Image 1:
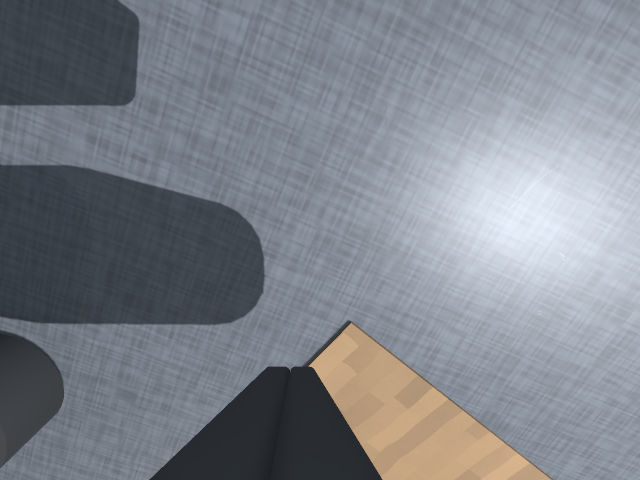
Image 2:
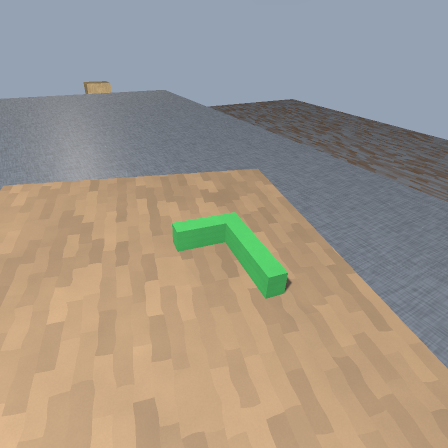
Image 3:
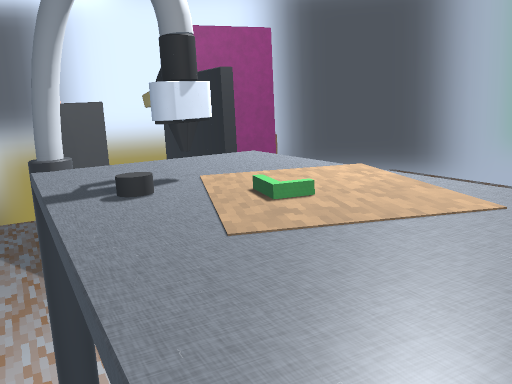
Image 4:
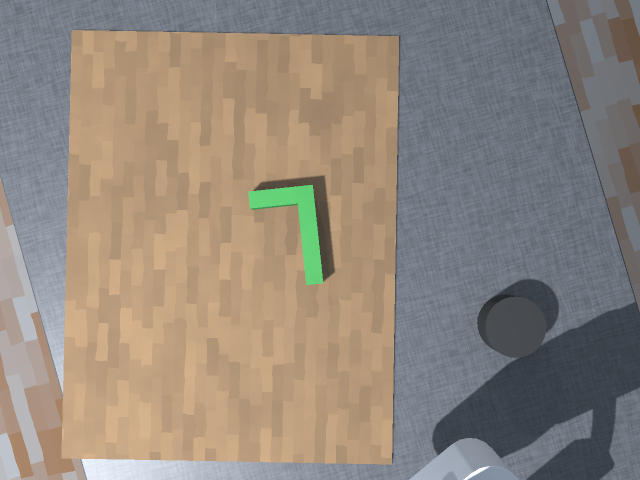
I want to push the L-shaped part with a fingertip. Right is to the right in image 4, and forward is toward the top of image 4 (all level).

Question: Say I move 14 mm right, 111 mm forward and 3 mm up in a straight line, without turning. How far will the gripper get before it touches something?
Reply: All the way
